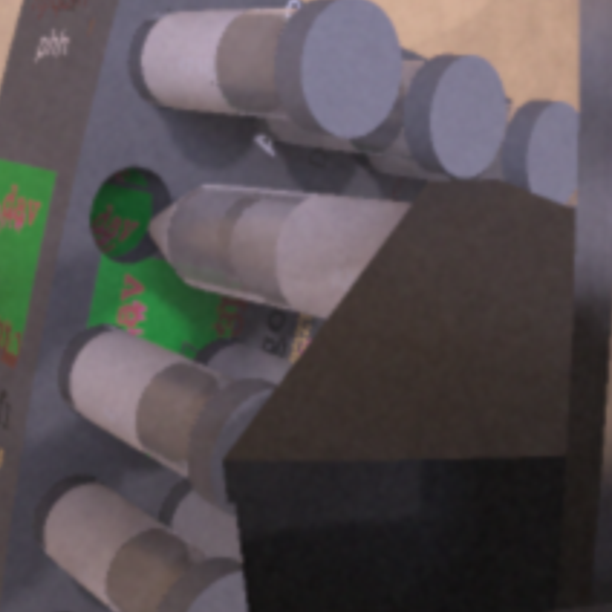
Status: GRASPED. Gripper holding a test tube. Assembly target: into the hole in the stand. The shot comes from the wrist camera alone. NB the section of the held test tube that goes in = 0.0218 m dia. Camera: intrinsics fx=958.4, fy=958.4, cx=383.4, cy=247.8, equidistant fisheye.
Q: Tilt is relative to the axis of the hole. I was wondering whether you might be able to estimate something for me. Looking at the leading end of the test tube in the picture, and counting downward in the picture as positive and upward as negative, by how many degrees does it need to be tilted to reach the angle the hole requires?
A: -3°
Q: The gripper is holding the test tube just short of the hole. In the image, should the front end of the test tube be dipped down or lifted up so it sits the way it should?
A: up
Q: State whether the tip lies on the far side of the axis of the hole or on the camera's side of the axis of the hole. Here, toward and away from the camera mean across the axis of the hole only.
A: Far side
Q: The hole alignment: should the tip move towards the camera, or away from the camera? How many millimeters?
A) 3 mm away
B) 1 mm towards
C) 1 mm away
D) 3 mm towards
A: D
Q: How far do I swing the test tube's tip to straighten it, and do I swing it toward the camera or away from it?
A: 2°, toward the camera
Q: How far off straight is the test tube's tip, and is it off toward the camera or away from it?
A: 2°, away from the camera
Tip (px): [159, 228]
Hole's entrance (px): [132, 215]
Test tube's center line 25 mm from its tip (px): [226, 239]
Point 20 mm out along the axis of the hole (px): [182, 229]
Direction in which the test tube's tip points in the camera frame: [-0.72, -0.11, 0.68]
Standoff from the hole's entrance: 8 mm
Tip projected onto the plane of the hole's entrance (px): [140, 222]
